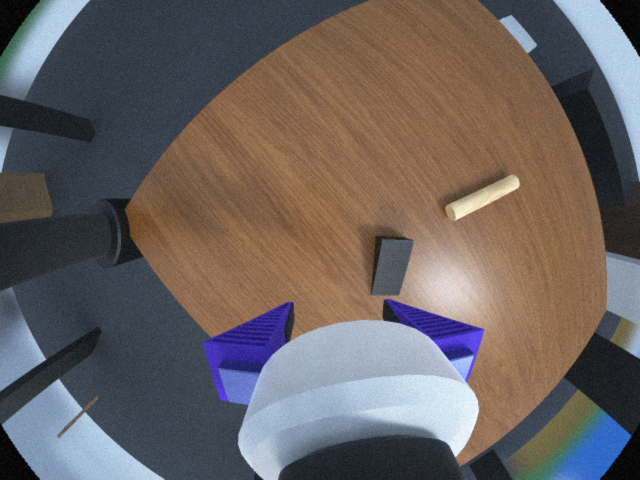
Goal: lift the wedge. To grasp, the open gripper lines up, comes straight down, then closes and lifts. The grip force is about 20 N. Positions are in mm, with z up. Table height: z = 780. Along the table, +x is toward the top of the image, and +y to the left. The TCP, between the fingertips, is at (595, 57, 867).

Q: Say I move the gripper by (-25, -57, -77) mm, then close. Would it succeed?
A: No.

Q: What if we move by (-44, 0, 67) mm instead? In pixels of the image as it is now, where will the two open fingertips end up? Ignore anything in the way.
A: (285, 449) and (401, 442)

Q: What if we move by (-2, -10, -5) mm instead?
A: (311, 310) and (395, 307)
